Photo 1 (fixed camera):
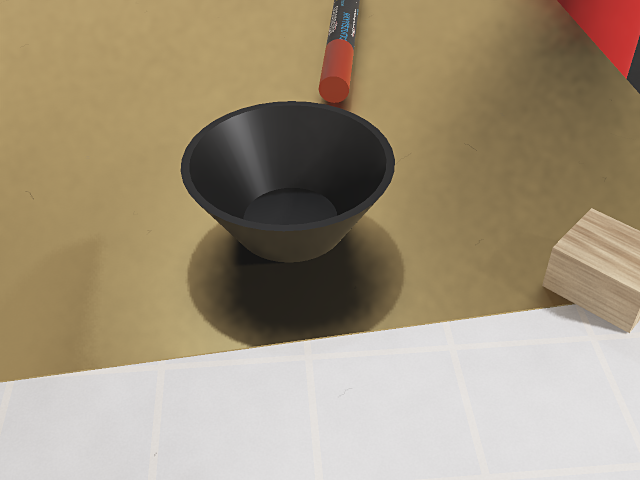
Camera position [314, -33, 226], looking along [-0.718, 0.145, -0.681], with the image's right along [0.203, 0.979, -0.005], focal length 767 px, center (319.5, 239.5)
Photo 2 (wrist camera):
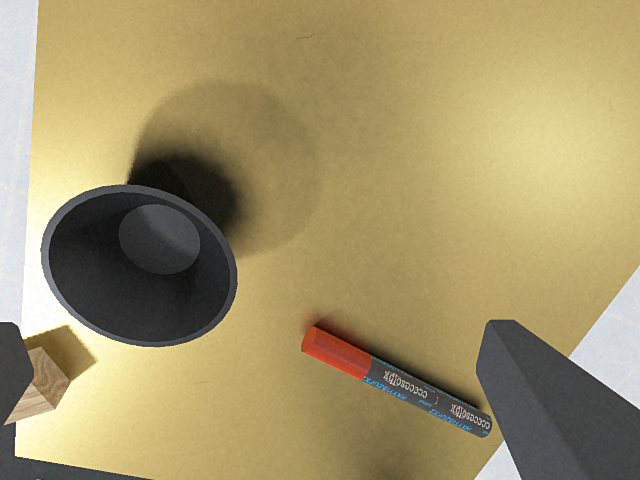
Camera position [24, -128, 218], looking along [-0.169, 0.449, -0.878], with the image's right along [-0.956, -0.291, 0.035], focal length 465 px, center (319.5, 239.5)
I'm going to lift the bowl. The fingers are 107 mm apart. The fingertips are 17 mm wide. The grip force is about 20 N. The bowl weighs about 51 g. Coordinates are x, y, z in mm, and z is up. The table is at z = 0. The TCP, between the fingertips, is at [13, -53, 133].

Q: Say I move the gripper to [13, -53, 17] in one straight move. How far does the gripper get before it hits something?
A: About 98 mm

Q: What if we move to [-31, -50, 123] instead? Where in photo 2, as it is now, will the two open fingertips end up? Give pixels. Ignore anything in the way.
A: [220, 362] and [606, 359]

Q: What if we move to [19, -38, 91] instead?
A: [76, 291] and [402, 290]
